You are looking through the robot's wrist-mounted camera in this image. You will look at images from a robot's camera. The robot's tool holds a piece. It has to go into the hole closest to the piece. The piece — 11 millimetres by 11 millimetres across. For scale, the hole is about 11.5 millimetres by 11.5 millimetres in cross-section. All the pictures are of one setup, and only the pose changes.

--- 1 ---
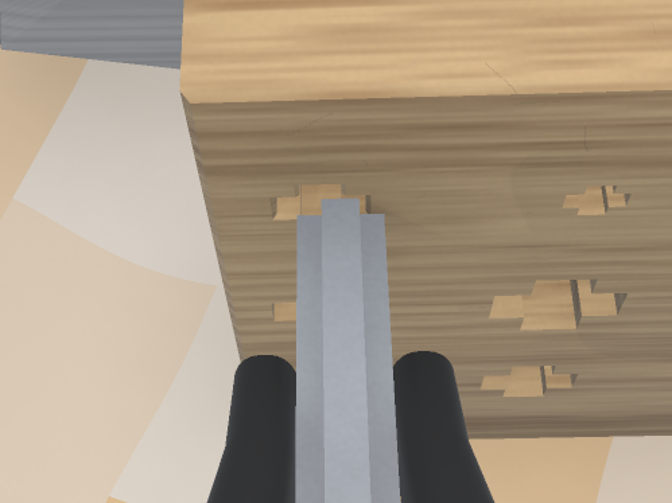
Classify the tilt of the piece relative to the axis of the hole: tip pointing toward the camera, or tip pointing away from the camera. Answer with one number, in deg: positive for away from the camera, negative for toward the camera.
+13
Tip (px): [340, 226]

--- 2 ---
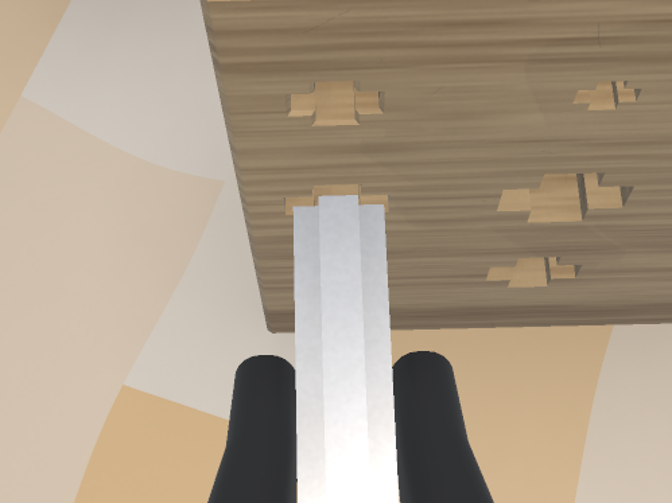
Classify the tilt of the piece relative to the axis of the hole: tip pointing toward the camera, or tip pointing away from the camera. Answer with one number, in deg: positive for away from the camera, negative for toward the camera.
0
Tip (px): [338, 212]
